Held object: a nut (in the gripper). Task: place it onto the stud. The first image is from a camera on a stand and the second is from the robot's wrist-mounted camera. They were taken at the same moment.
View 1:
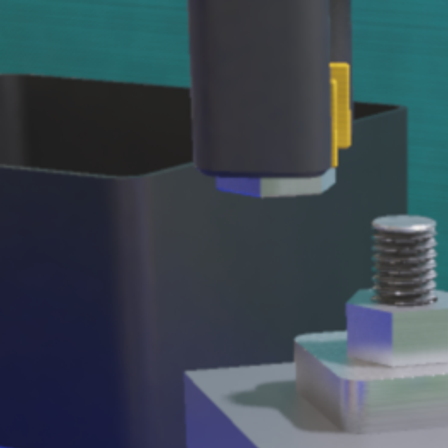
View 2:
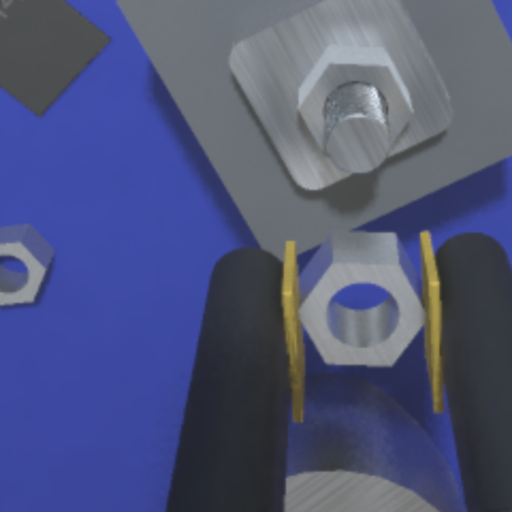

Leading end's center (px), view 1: [276, 186]
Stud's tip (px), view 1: [404, 221]
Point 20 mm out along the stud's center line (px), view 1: [403, 109]
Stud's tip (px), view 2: [358, 145]
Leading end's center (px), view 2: [360, 279]
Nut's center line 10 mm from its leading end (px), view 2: [362, 314]
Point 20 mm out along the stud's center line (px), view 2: [363, 202]
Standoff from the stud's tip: 5.5 mm
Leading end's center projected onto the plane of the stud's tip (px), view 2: [359, 261]
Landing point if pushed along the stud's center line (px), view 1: [277, 217]
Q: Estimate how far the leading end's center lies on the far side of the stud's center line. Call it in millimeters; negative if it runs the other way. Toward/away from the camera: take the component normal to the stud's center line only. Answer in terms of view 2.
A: 23.2
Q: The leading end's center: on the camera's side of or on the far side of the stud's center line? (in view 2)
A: Far side
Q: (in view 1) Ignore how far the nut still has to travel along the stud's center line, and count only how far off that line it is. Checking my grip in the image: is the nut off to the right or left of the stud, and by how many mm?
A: Left, 22.9 mm
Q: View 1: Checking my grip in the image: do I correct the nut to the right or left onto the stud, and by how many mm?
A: Right, 22.9 mm
